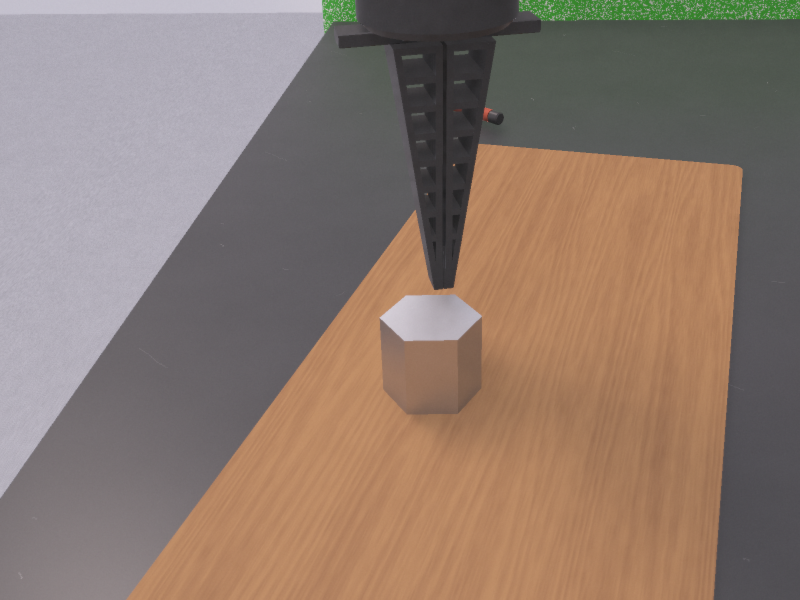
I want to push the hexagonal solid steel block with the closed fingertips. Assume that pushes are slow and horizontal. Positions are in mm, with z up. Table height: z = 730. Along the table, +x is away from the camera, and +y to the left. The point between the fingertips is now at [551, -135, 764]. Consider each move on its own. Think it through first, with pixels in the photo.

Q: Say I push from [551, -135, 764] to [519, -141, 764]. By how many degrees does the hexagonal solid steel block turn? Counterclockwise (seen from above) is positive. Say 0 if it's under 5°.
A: Center of mass: [431, 353]
Path: [440, 282] to [455, 315]
Looking along the push, its line passes 14 mm left of the center of mass.
Pushing on the left turns it clockwise.
Answer: -20

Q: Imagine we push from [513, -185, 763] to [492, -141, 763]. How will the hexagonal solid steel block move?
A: Center of mass: [431, 353]
Path: [551, 320] to [457, 347]
Looking along the push, its line passes 19 mm left of the center of mass.
Pushing on the left turns it clockwise.
Answer: It slides, and turns clockwise by about 25° (seen from above).

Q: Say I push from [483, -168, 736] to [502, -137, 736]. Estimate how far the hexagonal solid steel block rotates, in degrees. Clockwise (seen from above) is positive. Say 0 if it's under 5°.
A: Center of mass: [431, 353]
Path: [519, 407] to [448, 384]
Looking along the push, its line passes 1 mm left of the center of mass.
That leaves almost no lever to turn it.
Answer: 0
